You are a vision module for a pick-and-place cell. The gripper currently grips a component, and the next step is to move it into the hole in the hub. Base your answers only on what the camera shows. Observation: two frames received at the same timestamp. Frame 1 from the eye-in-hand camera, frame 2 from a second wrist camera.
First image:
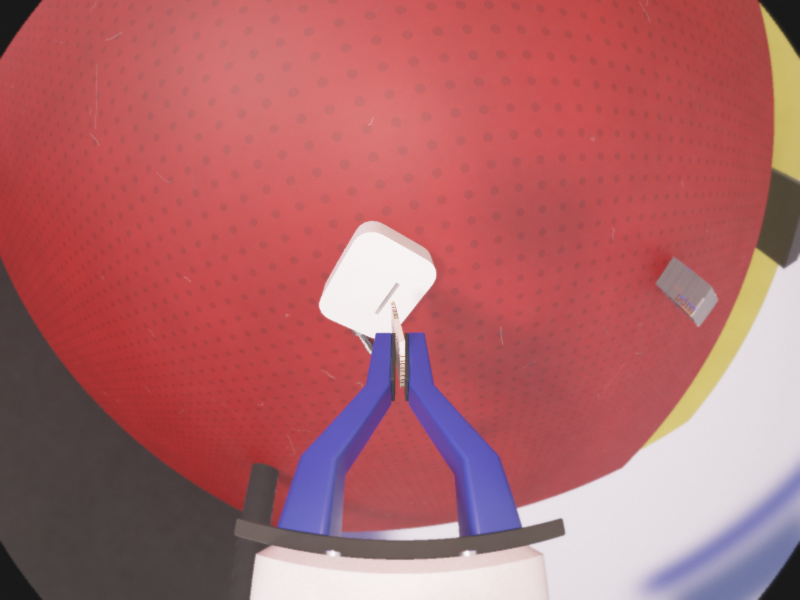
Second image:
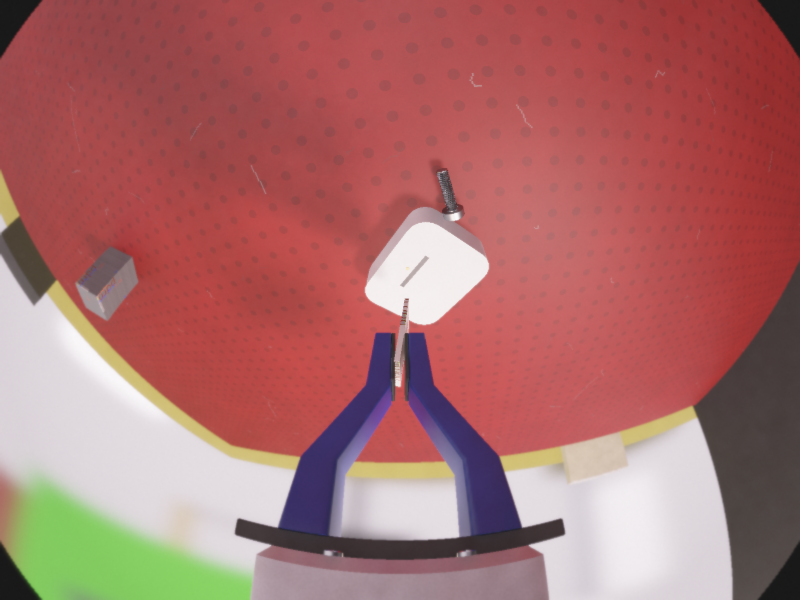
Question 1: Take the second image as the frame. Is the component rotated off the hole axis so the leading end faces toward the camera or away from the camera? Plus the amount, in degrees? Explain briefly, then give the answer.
Leading end at (406, 314)
30 mm back along its center line: (398, 370)
If it were straight, that would be at (404, 366)
The difference has a component of 4.5 px away from the camera
At about 1.33 px/mm, that's 4.5 / 1.33 = 3.4 mm
Its rear end leans asin(3.4 / 30) = 7° that way, so its leading end points toward the camera
=> toward, 7°
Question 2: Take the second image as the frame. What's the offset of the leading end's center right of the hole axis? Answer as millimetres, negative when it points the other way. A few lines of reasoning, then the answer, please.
Leading end at (406, 314), hole at (414, 272)
Gap along the axis ≈ 27.8 mm
Pushed straight in, it lands at (408, 277)
Its miss has a component of 5.1 px left
Scale that way ≈ 1.85 px/mm
Offset = 5.1 / 1.85 = 2.8 mm
=> -2.8
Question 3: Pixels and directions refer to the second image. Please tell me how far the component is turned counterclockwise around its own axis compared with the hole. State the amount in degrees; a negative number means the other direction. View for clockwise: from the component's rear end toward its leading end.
33
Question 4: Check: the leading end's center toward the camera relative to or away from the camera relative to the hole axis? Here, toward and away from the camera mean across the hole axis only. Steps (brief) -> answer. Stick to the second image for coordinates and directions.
The second image: leading end at (406, 314), hole at (414, 272)
The first image: leading end at (393, 323), hole at (386, 299)
Let g be the gap along the axis, d the offset away from the second image's camera, and s the offset to the right in the second image
s ≈ -2.8 mm
In the second image it looks 20.1 mm out along the axis: 0.61 g + 0.8 d + 0.01 s = 20.1
In the first image it looks 12.1 mm out along the axis: 0.56 g - 0.83 d = 12.1
Solving: g = 27.6 mm, d = 4.1 mm
=> away
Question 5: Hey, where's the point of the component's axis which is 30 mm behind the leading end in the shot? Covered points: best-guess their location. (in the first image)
(401, 363)
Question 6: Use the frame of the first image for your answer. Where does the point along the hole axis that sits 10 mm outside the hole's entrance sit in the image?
(387, 309)
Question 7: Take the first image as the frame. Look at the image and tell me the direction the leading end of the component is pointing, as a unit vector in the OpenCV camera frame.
[-0.13, -0.46, 0.88]
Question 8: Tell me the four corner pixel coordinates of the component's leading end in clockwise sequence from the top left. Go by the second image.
(404, 297), (409, 297), (408, 329), (404, 328)
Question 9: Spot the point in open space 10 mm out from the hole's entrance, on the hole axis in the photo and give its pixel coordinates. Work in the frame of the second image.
(413, 284)
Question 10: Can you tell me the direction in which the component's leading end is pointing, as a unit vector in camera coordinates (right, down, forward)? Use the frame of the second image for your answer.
[0.13, -0.75, 0.65]
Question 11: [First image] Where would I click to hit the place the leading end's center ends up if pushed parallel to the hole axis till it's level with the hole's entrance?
(391, 293)
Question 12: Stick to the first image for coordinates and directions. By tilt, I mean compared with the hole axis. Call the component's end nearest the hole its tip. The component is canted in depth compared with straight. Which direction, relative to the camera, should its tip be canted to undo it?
Toward the camera
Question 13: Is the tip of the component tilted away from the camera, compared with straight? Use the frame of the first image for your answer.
Yes
